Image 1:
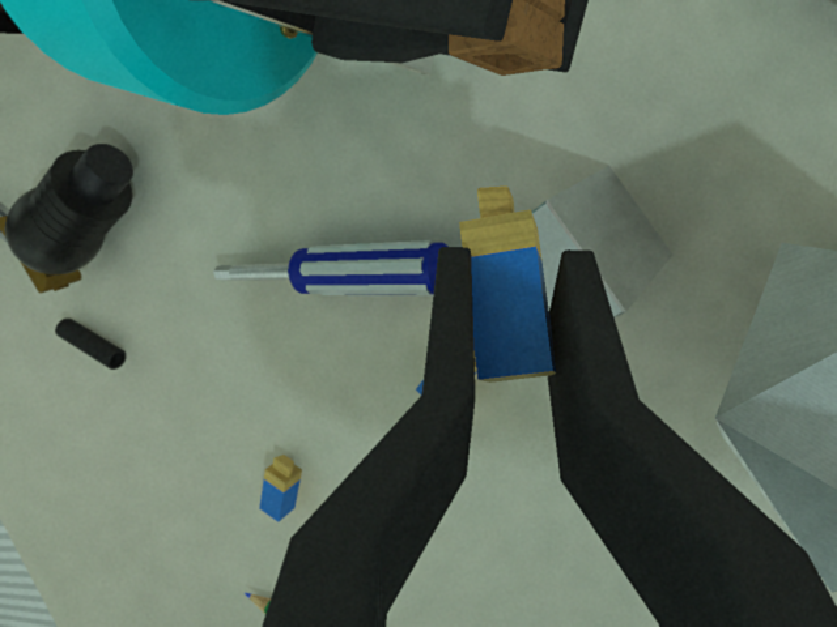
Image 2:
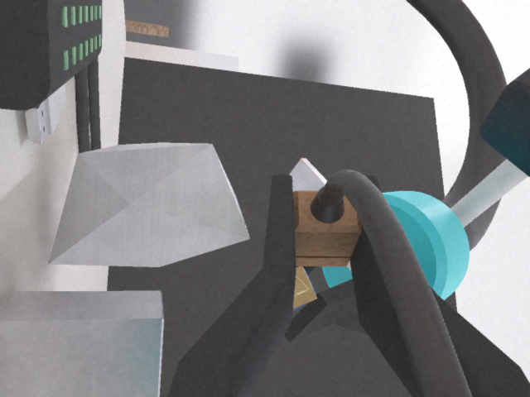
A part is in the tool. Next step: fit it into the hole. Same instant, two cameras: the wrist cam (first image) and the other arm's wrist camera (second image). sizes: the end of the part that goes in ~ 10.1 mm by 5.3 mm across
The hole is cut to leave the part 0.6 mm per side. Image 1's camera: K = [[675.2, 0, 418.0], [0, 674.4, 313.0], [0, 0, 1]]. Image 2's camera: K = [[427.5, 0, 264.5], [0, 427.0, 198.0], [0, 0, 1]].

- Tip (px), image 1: [495, 194]
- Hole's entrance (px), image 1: [506, 61]
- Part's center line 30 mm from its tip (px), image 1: [517, 364]
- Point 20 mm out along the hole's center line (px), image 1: [501, 189]
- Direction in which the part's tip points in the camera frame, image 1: [-0.10, -0.98, 0.16]
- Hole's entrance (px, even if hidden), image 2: [317, 248]
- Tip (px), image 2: [291, 287]
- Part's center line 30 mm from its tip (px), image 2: [298, 292]
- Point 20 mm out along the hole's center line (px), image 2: [311, 272]
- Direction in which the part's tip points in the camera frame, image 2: [-0.15, -0.26, -0.95]
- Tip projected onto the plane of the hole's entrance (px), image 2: [294, 264]
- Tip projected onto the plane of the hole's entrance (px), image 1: [500, 74]
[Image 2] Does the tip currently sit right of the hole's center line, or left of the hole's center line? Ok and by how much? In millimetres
Left, 5.7 mm
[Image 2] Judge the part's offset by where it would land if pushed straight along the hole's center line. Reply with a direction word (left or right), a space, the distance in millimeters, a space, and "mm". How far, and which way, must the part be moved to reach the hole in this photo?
right 5.7 mm
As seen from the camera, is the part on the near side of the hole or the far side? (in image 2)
near
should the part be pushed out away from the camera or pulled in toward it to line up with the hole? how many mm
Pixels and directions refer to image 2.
pushed out away from the camera, 6.6 mm
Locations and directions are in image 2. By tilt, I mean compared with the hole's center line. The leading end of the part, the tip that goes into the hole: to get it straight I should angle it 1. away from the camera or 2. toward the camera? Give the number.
1
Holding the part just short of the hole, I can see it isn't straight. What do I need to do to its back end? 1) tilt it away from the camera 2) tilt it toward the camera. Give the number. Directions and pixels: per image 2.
2
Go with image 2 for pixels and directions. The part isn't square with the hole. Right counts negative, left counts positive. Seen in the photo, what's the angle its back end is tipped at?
-5°
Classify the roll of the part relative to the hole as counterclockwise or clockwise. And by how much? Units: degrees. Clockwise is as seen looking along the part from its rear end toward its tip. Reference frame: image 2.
Clockwise, 23 degrees
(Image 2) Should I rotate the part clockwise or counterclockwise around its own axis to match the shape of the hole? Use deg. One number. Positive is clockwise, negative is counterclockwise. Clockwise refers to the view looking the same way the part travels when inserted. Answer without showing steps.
-23
